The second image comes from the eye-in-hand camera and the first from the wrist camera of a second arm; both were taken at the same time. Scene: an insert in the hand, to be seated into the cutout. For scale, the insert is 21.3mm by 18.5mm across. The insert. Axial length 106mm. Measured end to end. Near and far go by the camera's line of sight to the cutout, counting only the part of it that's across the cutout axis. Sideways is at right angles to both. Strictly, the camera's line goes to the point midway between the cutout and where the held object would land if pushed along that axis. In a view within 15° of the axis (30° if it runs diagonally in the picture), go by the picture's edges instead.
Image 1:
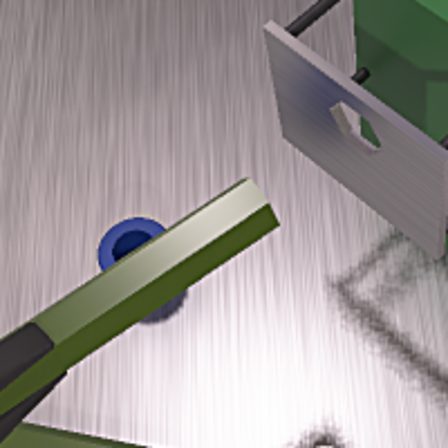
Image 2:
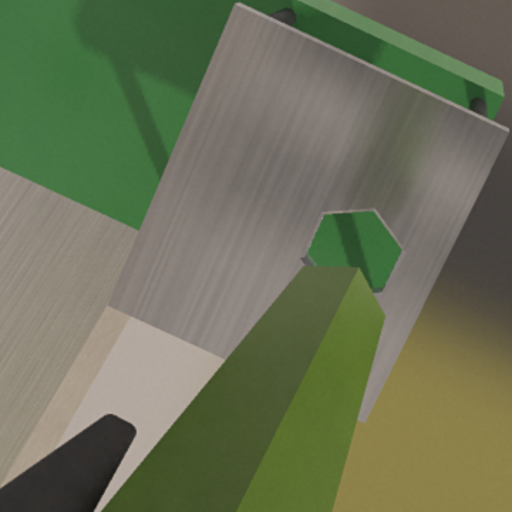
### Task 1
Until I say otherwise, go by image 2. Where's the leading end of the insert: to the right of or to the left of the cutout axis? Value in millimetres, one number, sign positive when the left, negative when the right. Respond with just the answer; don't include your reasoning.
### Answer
-0.1
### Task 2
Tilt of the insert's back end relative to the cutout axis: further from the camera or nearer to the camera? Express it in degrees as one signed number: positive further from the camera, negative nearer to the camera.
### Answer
-10.6
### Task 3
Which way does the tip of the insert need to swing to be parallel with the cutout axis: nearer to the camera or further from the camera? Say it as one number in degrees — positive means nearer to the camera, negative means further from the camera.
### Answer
10.6
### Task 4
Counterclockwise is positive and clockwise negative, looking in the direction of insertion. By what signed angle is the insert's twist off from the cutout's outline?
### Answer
-6.0°
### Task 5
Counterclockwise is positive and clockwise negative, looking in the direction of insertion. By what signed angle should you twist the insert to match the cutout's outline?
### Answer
+6.0°
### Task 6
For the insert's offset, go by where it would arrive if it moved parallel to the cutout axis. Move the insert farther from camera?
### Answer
Yes
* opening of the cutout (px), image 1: (356, 129)
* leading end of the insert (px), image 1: (262, 201)
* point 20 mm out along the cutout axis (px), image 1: (315, 166)
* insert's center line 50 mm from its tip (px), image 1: (133, 287)
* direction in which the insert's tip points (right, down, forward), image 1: [0.81, -0.55, 0.22]
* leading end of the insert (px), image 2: (330, 314)
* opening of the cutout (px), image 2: (352, 254)
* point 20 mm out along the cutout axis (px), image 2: (339, 288)
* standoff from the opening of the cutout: 41.1 mm
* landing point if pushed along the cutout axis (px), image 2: (358, 240)
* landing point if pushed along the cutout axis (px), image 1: (348, 123)
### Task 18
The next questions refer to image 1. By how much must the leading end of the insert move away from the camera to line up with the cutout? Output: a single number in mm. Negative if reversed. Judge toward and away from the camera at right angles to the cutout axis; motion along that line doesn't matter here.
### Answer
-1.9
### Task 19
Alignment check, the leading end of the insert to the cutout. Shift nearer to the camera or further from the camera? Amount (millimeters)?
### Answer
nearer, 1.9 mm
